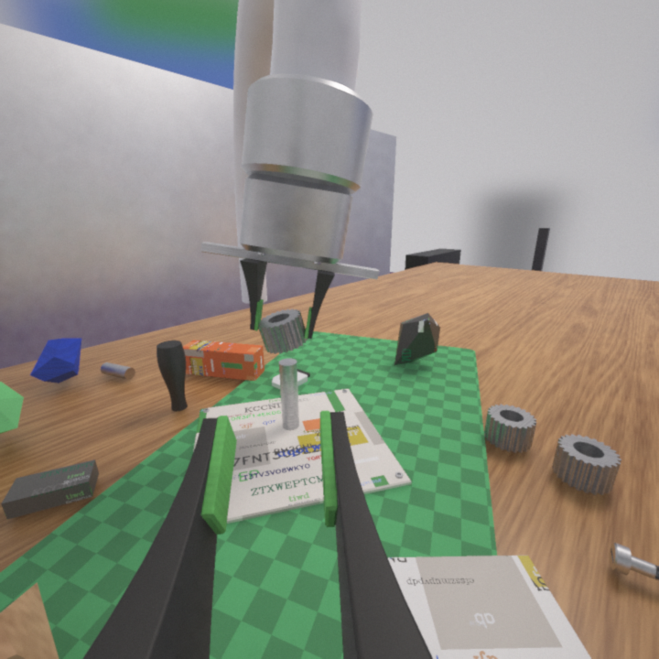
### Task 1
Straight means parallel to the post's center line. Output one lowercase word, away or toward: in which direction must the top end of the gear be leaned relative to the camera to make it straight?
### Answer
away
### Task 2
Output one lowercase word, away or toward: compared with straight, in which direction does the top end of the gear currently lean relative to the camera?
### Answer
toward
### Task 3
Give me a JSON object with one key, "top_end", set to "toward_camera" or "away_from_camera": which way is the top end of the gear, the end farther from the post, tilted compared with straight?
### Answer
{"top_end": "toward_camera"}
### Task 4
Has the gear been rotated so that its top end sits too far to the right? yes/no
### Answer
no
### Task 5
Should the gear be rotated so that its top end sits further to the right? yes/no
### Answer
yes
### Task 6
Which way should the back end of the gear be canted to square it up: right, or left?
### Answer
It should be canted right.
